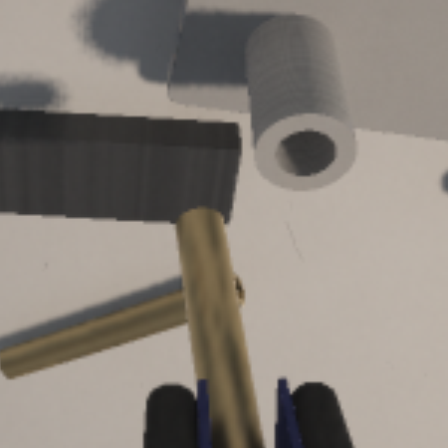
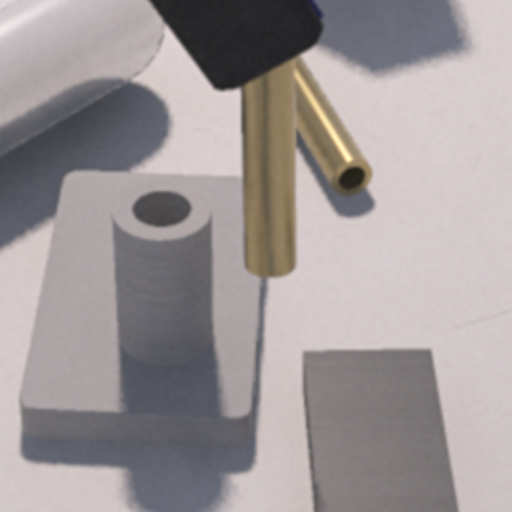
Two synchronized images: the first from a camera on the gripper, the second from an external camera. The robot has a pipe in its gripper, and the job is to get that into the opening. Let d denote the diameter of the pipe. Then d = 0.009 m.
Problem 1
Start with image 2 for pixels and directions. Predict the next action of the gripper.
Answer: Swing the pipe's tail end 6 degrees nearer to the camera, pivoting on its tip. Shift the pipe 18.7 mm to the left and 16.1 mm further from the camera. Then push it straight in.
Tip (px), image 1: (199, 225)
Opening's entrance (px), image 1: (305, 153)
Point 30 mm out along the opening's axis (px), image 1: (324, 290)
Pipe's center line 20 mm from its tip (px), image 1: (213, 311)
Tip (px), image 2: (270, 263)
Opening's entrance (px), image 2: (161, 208)
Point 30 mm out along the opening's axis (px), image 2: (157, 69)
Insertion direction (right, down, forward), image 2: [0.05, 0.83, 0.56]
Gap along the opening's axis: 0.6 mm
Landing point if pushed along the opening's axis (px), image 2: (270, 266)
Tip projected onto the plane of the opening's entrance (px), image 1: (199, 223)
